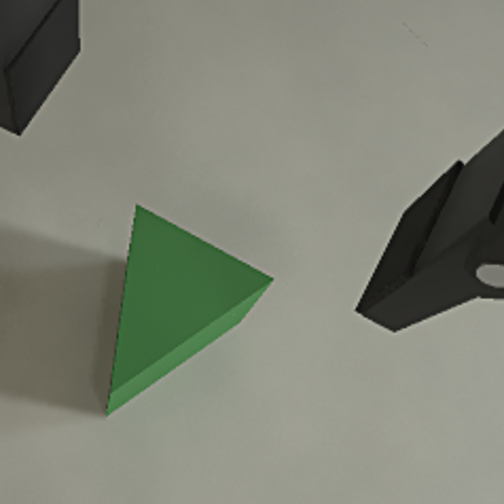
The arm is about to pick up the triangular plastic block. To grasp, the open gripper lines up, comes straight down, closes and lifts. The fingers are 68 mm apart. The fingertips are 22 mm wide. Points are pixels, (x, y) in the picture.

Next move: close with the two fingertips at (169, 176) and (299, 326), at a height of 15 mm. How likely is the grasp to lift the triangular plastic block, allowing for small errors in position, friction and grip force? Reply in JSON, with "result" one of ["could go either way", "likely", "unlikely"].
{"result": "could go either way"}
